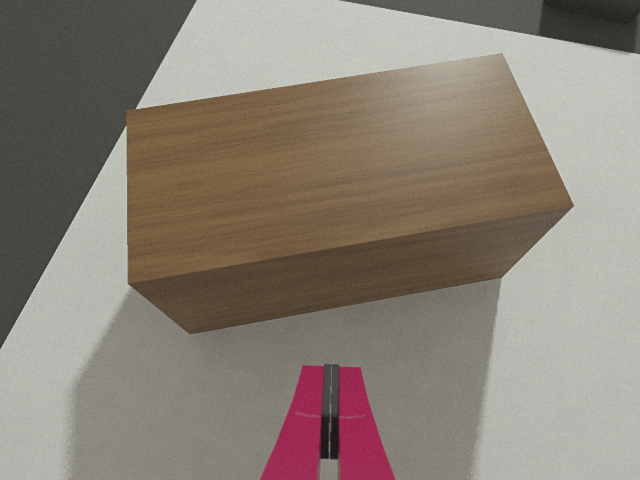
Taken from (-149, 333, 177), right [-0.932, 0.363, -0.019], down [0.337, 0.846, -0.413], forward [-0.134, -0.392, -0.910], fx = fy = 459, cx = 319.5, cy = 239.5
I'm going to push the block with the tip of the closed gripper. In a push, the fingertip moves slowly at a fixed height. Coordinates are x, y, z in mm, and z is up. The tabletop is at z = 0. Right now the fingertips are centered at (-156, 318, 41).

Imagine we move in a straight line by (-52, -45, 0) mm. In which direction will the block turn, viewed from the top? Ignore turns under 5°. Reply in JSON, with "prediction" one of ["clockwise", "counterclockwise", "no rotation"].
{"prediction": "counterclockwise"}

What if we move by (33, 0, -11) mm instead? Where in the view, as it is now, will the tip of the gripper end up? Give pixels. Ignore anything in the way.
(226, 431)
